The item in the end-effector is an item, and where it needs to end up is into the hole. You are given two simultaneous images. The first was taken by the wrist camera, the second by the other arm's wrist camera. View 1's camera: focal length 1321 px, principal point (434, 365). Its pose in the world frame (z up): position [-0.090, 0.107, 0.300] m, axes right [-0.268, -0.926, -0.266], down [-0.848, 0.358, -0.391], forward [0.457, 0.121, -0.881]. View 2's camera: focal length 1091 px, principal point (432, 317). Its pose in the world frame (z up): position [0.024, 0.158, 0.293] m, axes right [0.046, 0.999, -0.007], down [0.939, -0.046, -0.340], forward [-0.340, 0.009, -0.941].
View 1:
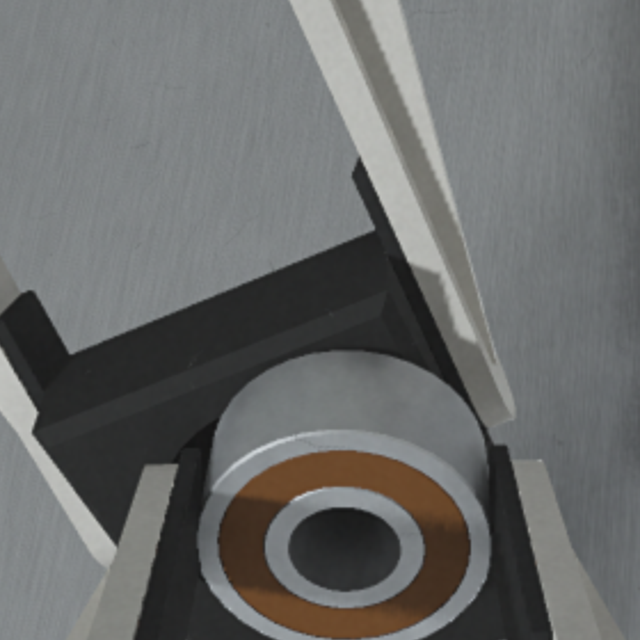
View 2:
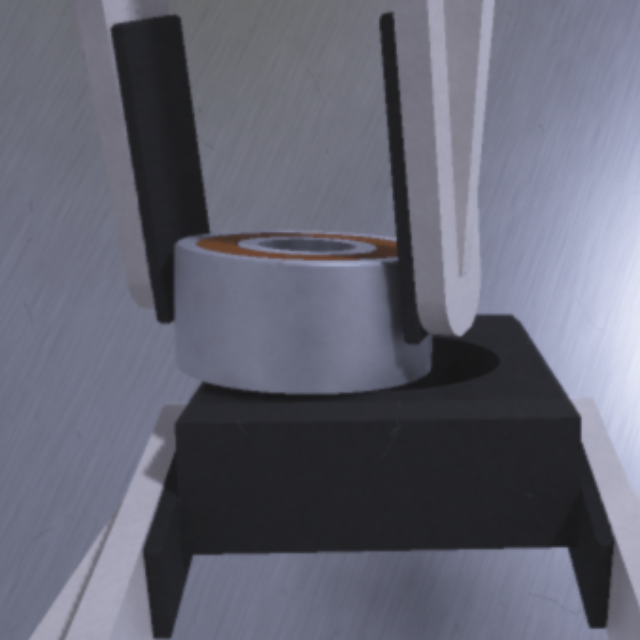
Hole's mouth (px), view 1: (298, 511)
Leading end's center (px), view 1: (349, 464)
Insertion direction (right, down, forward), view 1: [-0.06, -0.54, 0.84]
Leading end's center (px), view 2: (304, 361)
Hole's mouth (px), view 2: (375, 359)
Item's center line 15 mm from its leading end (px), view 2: (307, 251)
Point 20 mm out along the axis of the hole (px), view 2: (373, 217)
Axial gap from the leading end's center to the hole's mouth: 0.9 mm
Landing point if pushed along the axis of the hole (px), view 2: (305, 368)
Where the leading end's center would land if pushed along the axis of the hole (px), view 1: (349, 460)

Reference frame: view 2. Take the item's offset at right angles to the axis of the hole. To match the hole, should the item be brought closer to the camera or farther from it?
Farther

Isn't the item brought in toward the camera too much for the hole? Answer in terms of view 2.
Yes

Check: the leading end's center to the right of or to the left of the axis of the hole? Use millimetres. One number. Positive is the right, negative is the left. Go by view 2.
-9.7

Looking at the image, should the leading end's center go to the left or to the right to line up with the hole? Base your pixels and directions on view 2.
Right

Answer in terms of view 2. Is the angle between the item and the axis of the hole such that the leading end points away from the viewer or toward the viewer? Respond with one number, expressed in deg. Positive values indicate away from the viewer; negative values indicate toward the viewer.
0

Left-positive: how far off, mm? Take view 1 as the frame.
-6.4 mm

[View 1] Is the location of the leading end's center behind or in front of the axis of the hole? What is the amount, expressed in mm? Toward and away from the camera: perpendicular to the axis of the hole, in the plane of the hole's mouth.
In front, 8.4 mm

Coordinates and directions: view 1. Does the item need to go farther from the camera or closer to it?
Farther from the camera, by 8.4 mm.
